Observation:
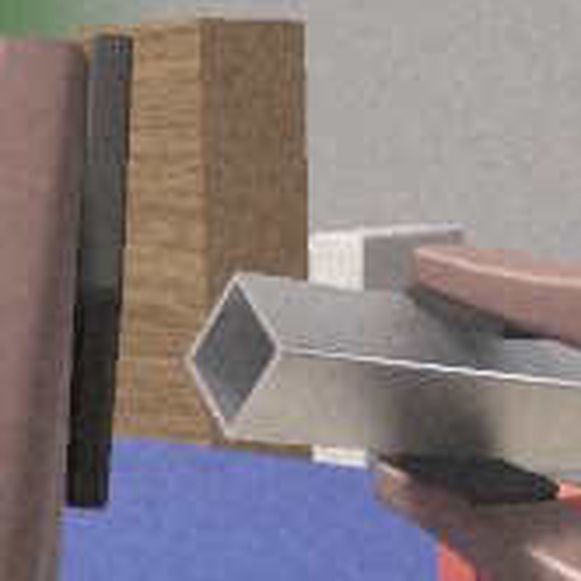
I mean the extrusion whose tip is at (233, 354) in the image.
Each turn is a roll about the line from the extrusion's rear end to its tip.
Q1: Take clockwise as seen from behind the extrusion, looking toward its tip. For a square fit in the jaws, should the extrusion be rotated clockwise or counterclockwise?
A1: clockwise
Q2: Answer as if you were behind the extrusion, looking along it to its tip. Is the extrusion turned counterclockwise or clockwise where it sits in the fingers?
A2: counterclockwise
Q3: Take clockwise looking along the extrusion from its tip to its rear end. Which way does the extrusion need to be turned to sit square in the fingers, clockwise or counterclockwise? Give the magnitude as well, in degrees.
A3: counterclockwise, 26°
